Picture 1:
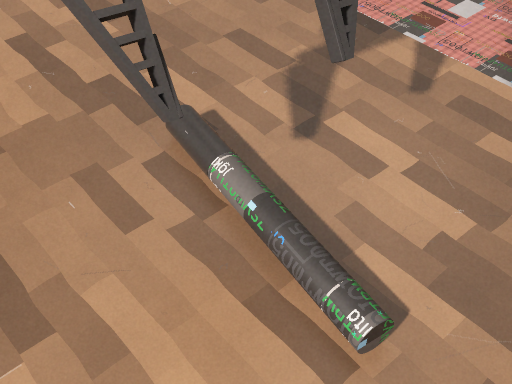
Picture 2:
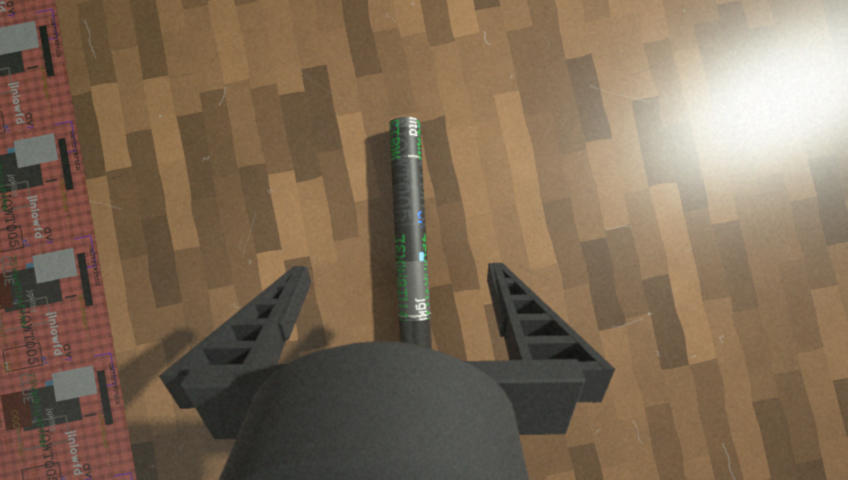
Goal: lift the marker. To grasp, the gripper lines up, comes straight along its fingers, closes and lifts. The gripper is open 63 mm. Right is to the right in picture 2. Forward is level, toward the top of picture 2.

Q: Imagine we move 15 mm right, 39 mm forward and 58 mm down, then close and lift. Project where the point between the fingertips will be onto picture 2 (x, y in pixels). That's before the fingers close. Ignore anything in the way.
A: (435, 190)

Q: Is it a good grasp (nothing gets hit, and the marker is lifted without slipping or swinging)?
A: Yes

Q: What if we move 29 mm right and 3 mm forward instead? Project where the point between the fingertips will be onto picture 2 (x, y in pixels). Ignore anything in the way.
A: (479, 265)

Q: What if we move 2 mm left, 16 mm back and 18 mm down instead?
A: (396, 310)

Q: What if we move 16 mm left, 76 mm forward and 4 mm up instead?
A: (352, 55)

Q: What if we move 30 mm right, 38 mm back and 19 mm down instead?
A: (475, 364)
